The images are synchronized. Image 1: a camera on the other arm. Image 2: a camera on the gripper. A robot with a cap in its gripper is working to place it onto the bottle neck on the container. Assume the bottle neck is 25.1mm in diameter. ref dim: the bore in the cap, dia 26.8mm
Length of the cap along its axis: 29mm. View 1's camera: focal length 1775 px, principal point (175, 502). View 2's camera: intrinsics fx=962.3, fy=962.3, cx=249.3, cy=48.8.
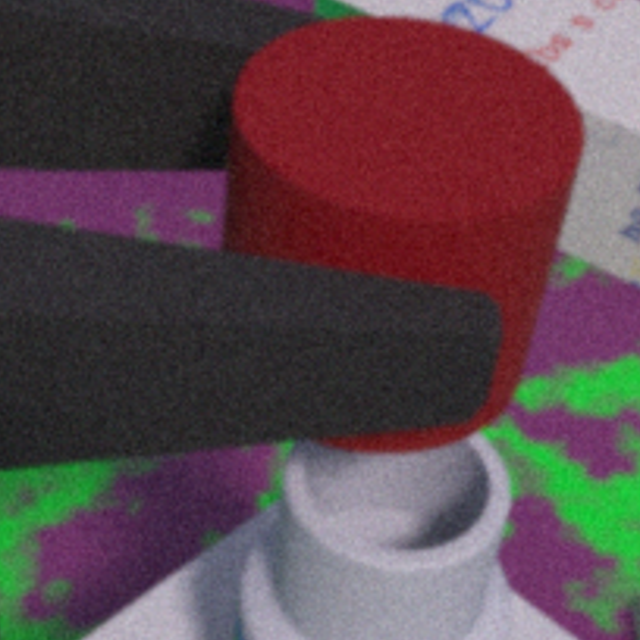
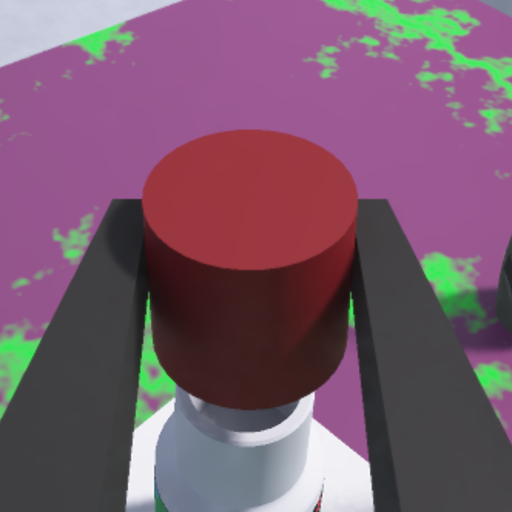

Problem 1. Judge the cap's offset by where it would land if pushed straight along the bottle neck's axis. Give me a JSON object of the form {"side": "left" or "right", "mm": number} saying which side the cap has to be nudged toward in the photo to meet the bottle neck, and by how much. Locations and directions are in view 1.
{"side": "right", "mm": 5.4}
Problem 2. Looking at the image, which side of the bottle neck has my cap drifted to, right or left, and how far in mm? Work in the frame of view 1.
Left, 5.4 mm
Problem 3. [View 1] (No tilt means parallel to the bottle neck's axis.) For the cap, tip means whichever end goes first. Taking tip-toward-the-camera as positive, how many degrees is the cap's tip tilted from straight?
3 degrees
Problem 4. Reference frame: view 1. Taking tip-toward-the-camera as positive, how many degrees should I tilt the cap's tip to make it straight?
-3 degrees
